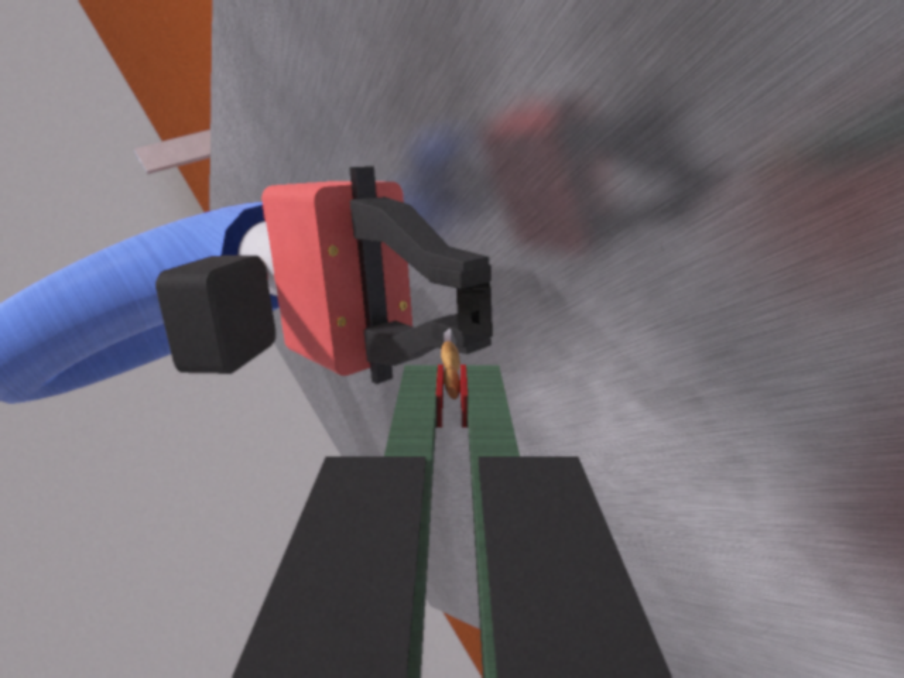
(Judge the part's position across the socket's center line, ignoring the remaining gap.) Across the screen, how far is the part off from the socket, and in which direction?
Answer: 9.5 mm to the left

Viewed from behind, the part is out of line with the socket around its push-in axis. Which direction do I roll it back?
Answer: Clockwise

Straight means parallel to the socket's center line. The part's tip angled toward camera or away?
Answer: toward

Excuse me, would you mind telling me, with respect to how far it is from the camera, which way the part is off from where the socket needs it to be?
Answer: Too far from the camera
